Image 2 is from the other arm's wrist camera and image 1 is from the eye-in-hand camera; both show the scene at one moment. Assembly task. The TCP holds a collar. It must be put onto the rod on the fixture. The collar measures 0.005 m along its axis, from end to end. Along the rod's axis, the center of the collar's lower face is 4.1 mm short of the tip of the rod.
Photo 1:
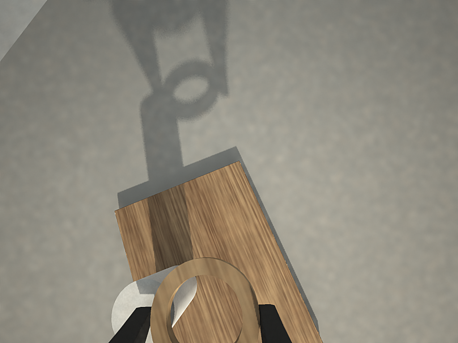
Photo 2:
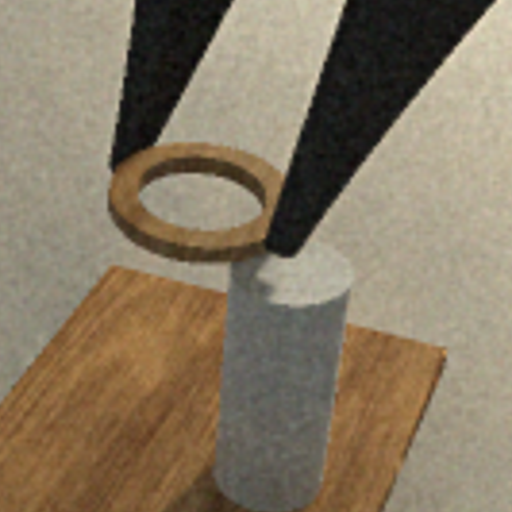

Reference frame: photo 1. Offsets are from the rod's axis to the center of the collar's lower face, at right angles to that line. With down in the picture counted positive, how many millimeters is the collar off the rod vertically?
-1.2 mm
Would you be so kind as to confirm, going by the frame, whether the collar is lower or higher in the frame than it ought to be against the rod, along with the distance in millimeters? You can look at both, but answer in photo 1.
Higher, 1.2 mm
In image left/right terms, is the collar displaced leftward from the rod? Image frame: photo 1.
No
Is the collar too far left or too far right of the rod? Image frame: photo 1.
right
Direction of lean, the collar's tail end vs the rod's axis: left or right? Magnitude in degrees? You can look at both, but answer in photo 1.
5.1° left
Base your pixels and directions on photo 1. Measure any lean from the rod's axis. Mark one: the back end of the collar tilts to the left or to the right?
left
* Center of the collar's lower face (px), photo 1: [206, 313]
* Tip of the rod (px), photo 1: [143, 313]
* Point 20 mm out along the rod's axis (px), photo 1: [120, 331]
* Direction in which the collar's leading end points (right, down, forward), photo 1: [0.11, 0.28, 0.95]
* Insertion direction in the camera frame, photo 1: [0.02, 0.29, 0.96]
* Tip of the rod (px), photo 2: [291, 270]
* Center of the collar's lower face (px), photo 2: [198, 209]
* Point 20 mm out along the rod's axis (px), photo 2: [300, 190]
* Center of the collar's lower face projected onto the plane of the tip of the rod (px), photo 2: [197, 224]
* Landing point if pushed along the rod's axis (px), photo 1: [207, 310]
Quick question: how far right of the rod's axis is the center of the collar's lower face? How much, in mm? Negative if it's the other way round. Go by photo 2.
-20.9
